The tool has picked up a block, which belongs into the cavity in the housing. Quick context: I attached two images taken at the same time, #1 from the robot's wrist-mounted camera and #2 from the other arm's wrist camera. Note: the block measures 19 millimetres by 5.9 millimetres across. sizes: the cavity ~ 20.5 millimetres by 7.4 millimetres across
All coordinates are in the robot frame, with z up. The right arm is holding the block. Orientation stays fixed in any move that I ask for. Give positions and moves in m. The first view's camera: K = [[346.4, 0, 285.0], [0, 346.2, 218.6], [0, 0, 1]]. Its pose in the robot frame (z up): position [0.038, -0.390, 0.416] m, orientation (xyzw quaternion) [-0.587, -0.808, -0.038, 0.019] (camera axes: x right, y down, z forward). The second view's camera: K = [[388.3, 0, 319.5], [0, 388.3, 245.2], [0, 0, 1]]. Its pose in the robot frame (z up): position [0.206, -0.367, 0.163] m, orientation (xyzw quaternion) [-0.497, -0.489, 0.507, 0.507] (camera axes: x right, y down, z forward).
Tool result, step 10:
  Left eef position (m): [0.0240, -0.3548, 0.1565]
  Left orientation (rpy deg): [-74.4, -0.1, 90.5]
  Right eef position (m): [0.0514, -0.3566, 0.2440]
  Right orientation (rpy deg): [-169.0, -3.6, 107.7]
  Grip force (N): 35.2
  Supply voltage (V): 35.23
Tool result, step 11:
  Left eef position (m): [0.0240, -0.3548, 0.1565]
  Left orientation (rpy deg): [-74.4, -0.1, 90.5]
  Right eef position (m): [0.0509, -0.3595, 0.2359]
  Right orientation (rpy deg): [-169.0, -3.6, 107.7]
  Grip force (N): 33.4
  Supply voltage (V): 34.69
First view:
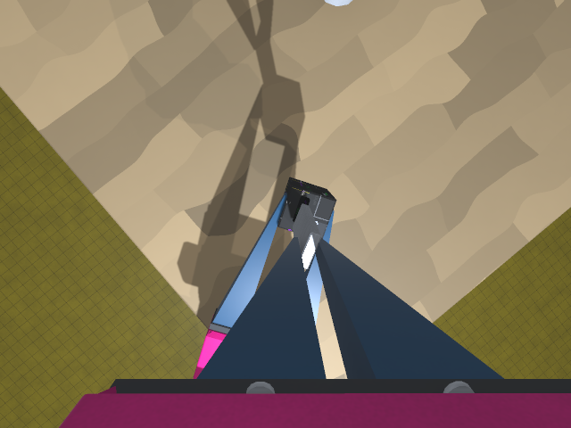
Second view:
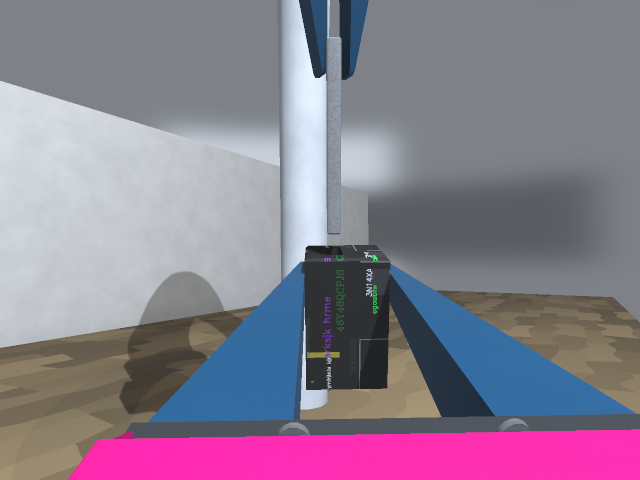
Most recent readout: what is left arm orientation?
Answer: [-74.4, -0.1, 90.5]
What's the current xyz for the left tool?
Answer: [0.0240, -0.3548, 0.1565]
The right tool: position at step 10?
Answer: [0.0514, -0.3566, 0.2440]
